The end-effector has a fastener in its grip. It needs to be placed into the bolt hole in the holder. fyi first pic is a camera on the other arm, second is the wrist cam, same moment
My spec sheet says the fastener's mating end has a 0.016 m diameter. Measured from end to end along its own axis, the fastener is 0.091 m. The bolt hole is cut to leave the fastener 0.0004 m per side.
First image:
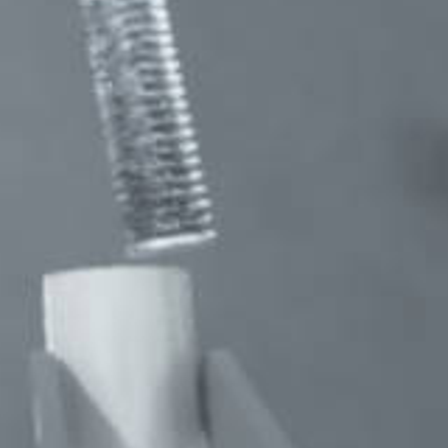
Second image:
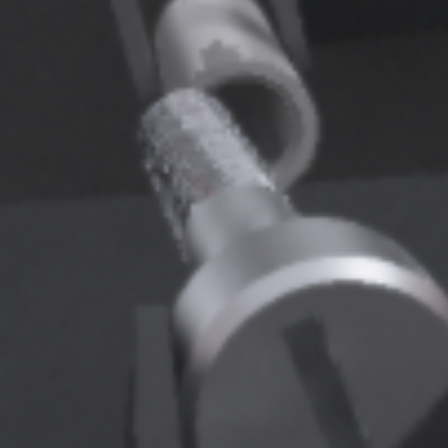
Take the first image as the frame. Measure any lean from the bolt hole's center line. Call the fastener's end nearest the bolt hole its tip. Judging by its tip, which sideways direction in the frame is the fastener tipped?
Right

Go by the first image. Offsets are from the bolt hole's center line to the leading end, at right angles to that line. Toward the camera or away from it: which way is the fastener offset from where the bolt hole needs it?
Toward

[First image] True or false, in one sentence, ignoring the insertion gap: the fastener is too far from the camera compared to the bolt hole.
False, it is not too far from the camera.
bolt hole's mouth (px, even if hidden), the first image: (115, 274)
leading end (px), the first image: (170, 249)
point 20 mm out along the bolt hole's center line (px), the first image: (106, 164)
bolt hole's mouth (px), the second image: (243, 131)
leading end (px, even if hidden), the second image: (185, 134)
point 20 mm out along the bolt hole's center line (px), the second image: (257, 171)
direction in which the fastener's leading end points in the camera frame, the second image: [-0.10, -0.16, 0.98]
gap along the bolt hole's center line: 3.6 mm
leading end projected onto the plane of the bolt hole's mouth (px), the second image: (184, 128)
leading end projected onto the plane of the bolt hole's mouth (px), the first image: (172, 270)

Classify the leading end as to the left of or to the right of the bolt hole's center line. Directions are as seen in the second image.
left
